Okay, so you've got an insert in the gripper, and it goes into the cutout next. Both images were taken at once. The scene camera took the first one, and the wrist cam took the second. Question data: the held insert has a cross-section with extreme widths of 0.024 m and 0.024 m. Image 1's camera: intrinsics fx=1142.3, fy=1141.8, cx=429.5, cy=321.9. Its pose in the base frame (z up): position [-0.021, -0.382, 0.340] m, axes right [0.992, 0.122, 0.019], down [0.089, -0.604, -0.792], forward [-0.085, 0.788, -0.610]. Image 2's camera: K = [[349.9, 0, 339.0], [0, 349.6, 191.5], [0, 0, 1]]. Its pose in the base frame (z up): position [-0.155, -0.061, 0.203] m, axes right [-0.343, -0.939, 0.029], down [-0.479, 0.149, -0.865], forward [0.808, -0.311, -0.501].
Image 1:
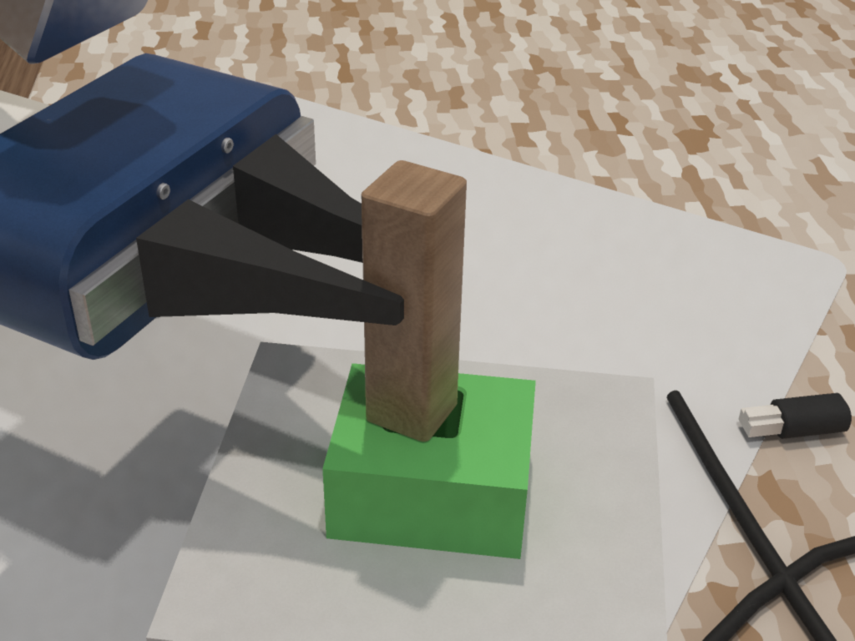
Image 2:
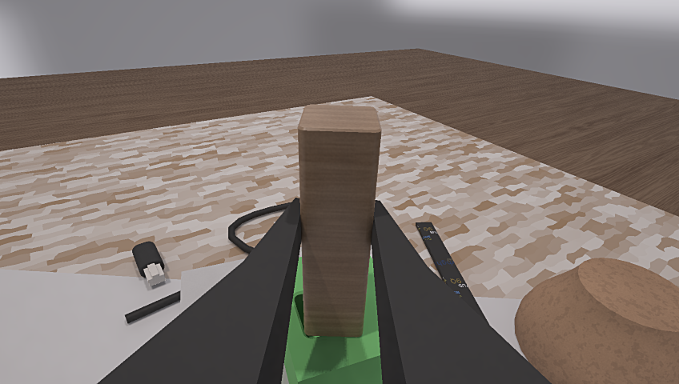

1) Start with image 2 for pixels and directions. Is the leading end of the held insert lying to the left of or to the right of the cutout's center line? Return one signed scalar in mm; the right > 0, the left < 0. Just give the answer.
3
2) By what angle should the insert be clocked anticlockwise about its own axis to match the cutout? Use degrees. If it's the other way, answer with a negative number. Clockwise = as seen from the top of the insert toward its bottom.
21
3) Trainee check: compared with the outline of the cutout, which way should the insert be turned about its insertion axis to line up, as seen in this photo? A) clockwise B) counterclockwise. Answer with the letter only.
B
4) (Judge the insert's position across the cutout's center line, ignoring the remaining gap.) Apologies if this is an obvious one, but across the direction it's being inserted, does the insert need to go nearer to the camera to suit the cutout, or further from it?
further
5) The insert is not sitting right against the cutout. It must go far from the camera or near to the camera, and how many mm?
Far from the camera, by 3 mm.
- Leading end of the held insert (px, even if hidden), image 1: [411, 411]
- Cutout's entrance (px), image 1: [425, 408]
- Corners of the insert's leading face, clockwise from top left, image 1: [398, 381], [457, 402], [425, 443], [365, 420]
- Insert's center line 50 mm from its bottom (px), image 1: [413, 291]
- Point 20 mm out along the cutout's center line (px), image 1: [425, 363]
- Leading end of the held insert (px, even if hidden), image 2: [334, 313]
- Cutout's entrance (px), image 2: [326, 307]
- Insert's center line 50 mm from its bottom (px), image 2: [337, 218]
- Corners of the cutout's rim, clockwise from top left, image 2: [292, 294], [342, 282], [363, 322], [307, 338]
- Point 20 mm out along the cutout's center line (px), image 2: [327, 273]
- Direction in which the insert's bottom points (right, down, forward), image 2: [-0.03, 0.87, 0.50]
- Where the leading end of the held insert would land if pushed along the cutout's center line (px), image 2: [334, 313]
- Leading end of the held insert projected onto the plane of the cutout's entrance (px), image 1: [411, 411]
